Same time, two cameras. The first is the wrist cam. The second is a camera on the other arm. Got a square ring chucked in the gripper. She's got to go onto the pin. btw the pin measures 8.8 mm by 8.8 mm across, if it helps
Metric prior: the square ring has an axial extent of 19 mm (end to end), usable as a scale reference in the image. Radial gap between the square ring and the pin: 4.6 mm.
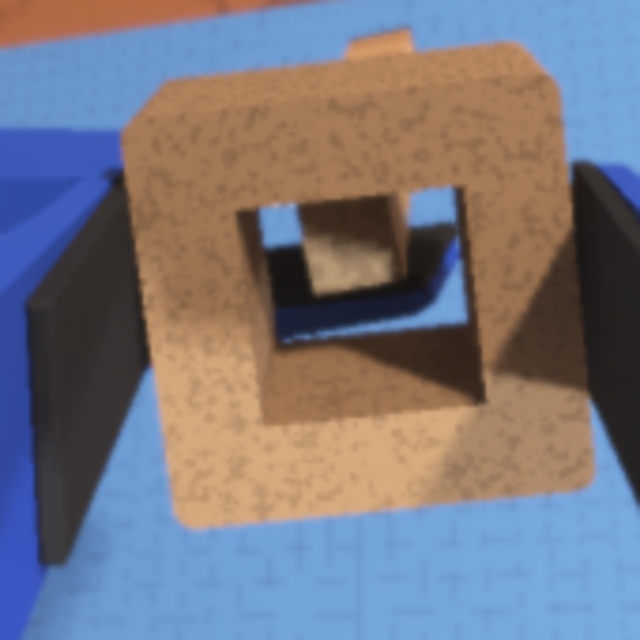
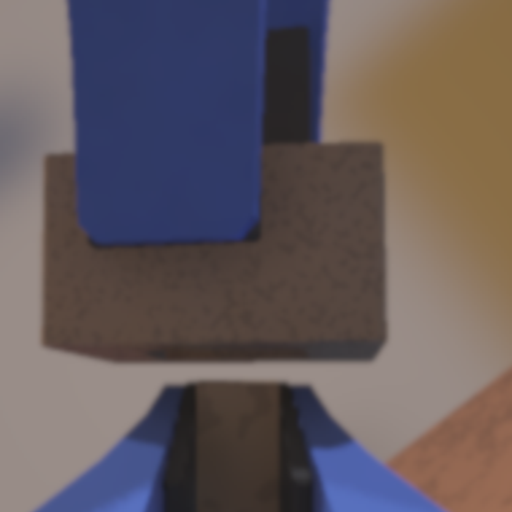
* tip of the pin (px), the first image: (350, 243)
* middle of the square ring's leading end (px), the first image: (360, 239)
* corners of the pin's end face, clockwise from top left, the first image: (295, 208), (385, 190), (405, 278), (315, 295)
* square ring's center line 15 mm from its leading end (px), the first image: (361, 290)
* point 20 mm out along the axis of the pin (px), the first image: (335, 316)
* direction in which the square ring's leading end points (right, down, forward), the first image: [0.03, -0.15, 0.99]
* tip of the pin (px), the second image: (237, 380)
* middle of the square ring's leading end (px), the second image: (228, 355)
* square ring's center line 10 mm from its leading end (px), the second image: (228, 268)
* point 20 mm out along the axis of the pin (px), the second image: (236, 202)
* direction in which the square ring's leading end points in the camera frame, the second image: [0.00, 1.00, -0.09]
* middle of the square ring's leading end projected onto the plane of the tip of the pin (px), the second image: (228, 380)
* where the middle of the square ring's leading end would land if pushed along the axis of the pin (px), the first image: (362, 231)
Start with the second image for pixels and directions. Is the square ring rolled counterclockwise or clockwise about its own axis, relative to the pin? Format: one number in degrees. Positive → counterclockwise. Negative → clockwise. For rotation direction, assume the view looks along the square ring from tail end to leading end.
-6.1
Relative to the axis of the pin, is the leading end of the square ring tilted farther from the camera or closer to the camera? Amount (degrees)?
closer, 3.2°
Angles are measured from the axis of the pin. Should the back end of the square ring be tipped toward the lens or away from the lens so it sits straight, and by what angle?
Toward the lens, 3.2°
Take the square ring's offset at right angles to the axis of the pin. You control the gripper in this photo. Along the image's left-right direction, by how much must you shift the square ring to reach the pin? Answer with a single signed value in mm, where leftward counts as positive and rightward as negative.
-1.0 mm
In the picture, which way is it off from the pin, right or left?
left
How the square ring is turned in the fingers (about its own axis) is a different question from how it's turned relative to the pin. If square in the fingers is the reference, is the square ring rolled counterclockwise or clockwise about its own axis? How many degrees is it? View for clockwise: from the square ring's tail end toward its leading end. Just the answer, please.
counterclockwise, 5.9°
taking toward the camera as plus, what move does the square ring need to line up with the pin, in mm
+1.4 mm
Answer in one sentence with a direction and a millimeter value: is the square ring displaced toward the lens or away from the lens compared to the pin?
It is displaced 1.4 mm away from the lens.
